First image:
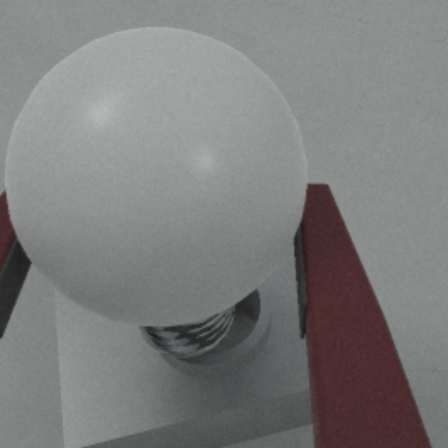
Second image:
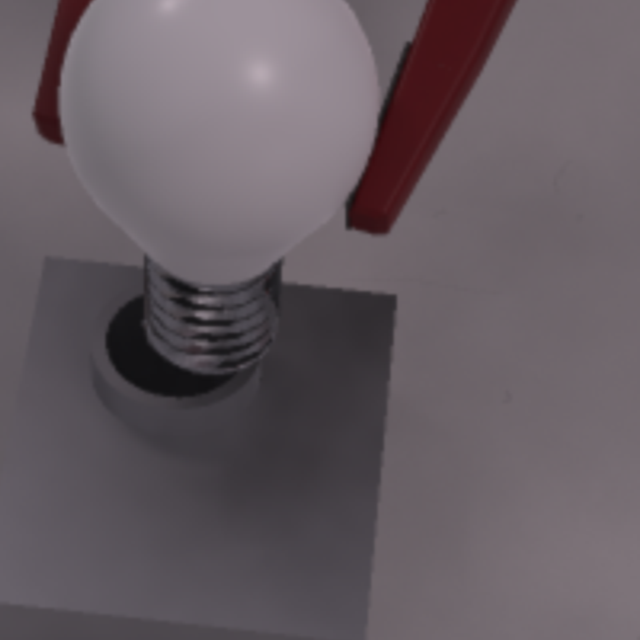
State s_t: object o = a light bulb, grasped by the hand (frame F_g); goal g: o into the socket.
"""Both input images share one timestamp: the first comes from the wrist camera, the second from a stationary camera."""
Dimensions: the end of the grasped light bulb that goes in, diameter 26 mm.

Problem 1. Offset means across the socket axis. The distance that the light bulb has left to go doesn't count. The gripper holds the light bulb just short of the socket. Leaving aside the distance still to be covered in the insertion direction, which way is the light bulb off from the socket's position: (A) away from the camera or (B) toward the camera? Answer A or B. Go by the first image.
B
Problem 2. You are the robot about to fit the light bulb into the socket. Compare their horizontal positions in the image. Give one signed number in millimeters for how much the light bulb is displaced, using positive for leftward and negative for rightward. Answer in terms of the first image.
+6.2 mm
